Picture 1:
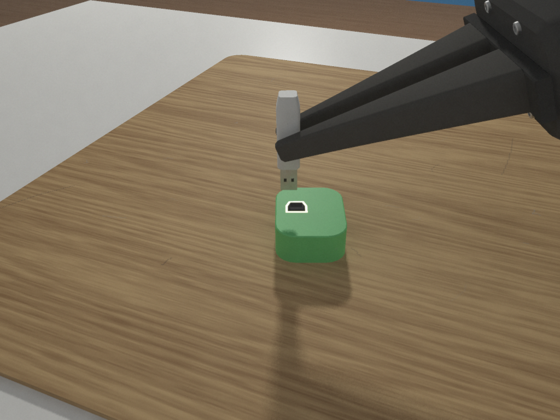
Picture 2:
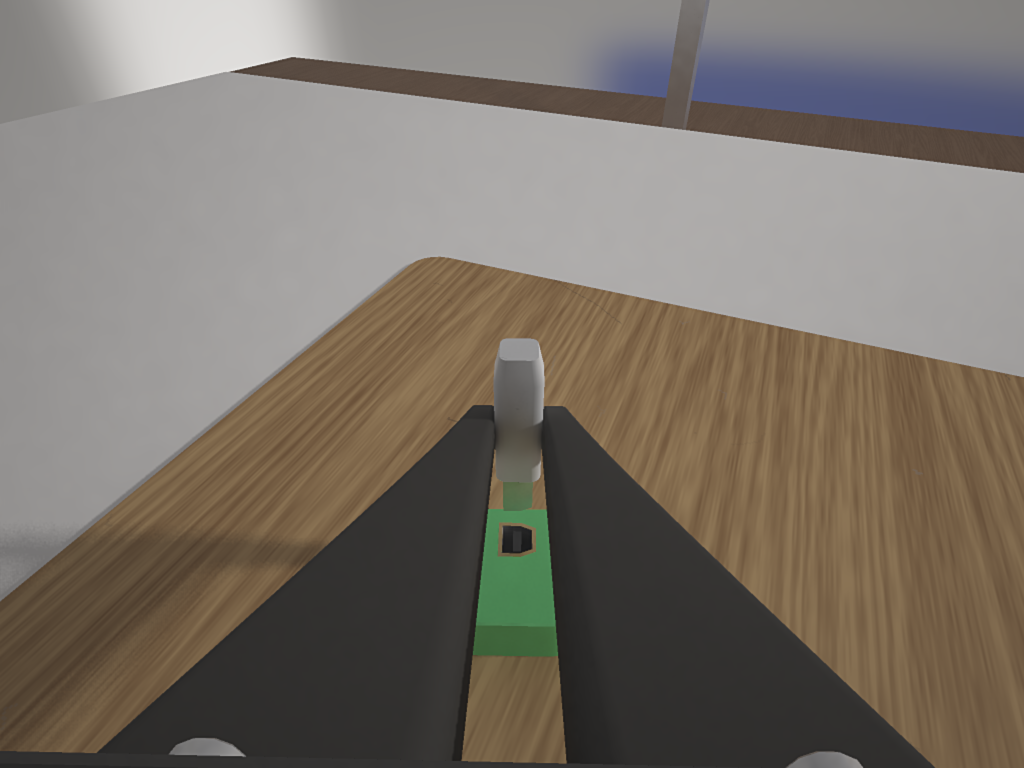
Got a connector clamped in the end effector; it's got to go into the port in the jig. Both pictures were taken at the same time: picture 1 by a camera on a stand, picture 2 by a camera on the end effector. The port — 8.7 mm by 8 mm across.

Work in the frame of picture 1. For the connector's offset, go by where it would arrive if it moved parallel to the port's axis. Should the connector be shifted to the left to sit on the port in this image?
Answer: No
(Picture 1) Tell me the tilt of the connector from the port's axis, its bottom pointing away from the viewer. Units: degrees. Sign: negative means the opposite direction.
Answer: 0
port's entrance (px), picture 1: (296, 206)
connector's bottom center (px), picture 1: (288, 186)
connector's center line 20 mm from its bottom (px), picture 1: (288, 149)
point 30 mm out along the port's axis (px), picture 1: (297, 153)
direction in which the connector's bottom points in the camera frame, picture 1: [0.02, 0.83, 0.56]
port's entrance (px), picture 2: (517, 539)
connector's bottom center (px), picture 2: (517, 499)
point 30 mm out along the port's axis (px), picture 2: (518, 462)
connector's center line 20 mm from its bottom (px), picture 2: (518, 443)
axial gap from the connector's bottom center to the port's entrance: 11.9 mm
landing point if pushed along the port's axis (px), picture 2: (517, 527)
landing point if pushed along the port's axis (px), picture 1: (288, 206)
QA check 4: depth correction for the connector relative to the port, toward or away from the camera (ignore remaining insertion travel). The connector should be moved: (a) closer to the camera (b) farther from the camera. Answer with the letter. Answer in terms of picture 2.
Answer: a
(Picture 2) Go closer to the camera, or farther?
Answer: Closer.
